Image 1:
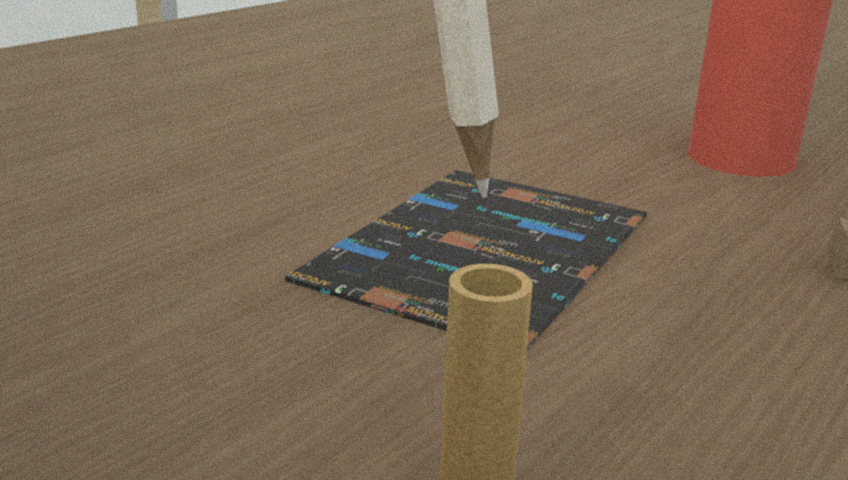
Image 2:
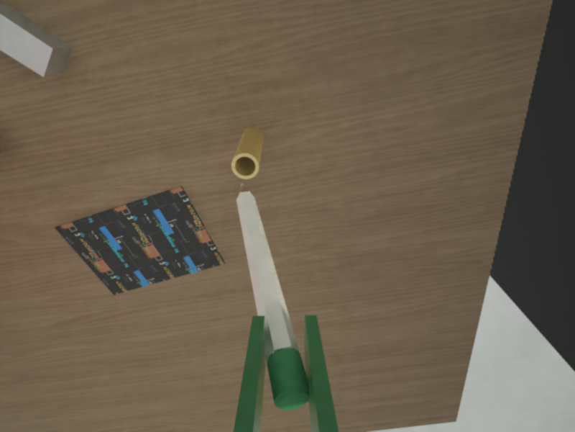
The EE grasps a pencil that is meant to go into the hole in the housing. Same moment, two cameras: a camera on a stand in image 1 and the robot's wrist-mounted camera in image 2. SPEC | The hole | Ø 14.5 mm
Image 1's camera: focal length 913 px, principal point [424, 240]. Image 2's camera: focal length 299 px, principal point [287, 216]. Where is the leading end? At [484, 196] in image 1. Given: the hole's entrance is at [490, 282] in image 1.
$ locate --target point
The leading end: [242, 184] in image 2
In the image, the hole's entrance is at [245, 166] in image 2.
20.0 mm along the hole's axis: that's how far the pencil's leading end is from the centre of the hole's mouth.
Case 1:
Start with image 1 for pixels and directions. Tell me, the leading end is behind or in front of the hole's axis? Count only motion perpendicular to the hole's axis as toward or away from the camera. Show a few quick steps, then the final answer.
Image 1: leading end at [484, 196], hole at [490, 282]
Image 2: leading end at [242, 184], hole at [245, 166]
Let g be the gap along the axis, d the offset away from image 1's camera, and s the offset to the right in image 1
s ≈ -2.9 mm
In image 1 it looks 19.3 mm out along the axis: 0.89 g + 0.45 d = 19.3
In image 2 it looks 11.5 mm out along the axis: 0.38 g + 0.8 d - 0.46 s = 11.5
Solving: g = 20.1 mm, d = 3.2 mm
=> behind
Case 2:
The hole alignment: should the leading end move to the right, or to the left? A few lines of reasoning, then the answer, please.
Leading end at [484, 196], hole at [490, 282]
Gap along the axis ≈ 20.0 mm
Pushed straight in, it lands at [479, 275]
Its miss has a component of 12.2 px to the left
Scale that way ≈ 4.28 px/mm
Offset = 12.2 / 4.28 = 2.9 mm
=> right
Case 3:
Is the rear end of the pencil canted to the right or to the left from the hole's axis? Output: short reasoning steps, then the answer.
Leading end at [484, 196]
30 mm back along its center line: [468, 71]
If it were straight, that would be at [492, 65]
The difference has a component of 23.5 px to the left
At about 4.73 px/mm, that's 23.5 / 4.73 = 5.0 mm
Its rear end leans asin(5.0 / 30) = 10° that way, so its leading end points to the right
=> left
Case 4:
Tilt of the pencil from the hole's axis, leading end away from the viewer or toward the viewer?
away
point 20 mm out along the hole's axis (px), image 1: [496, 202]
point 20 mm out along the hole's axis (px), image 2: [242, 178]
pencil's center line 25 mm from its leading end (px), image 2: [246, 203]
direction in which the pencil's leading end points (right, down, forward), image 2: [-0.23, -0.53, 0.82]
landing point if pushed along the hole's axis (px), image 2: [245, 172]
